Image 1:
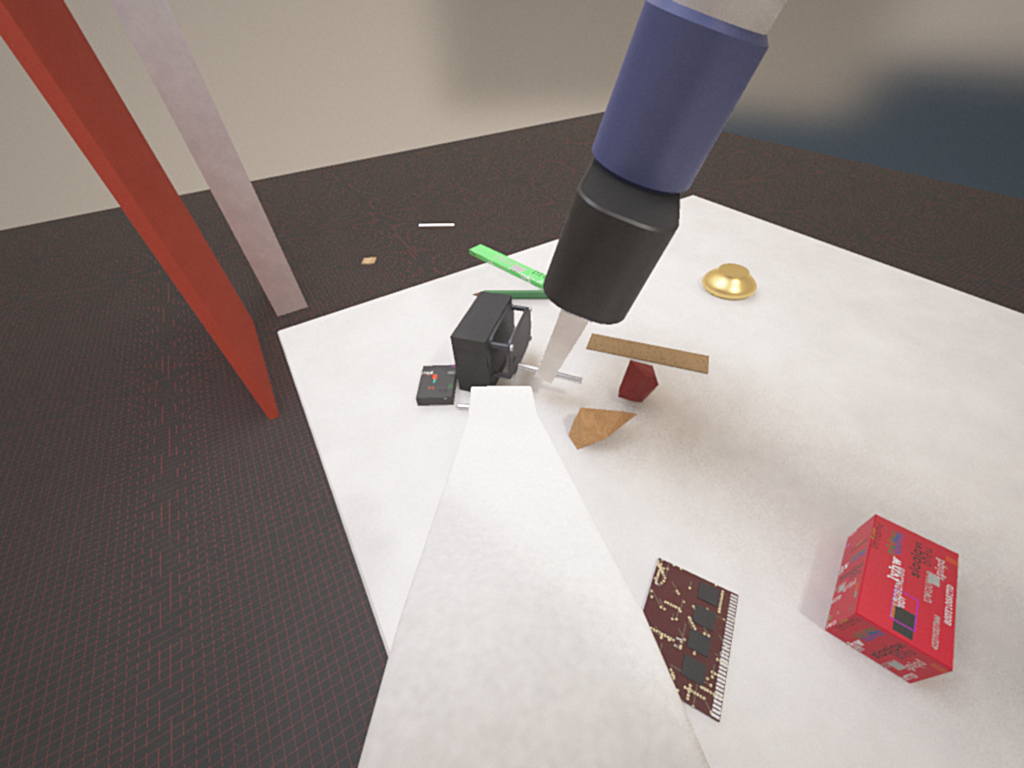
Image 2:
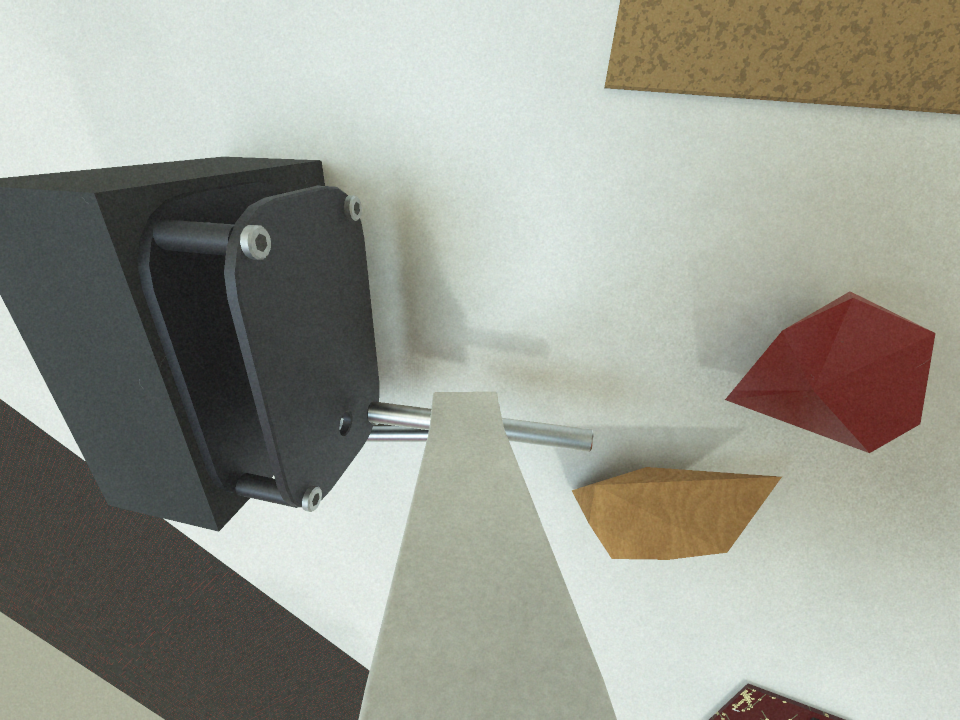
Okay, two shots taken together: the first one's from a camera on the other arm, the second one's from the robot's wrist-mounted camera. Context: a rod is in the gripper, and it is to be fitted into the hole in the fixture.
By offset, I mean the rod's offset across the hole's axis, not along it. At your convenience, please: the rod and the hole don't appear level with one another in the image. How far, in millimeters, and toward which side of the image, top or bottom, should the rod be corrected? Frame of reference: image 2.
Toward the bottom, 3.8 mm
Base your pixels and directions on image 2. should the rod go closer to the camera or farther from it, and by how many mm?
closer to the camera, 4.9 mm
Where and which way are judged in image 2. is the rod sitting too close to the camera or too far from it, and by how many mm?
too far from the camera, 4.9 mm
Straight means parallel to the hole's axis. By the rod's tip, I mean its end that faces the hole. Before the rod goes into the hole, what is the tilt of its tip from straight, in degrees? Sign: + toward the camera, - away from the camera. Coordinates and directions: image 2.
+3.3°
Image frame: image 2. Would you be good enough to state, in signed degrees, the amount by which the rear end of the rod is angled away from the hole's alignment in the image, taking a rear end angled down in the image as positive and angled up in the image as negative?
-1.7°
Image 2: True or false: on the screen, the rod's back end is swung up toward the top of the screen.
True
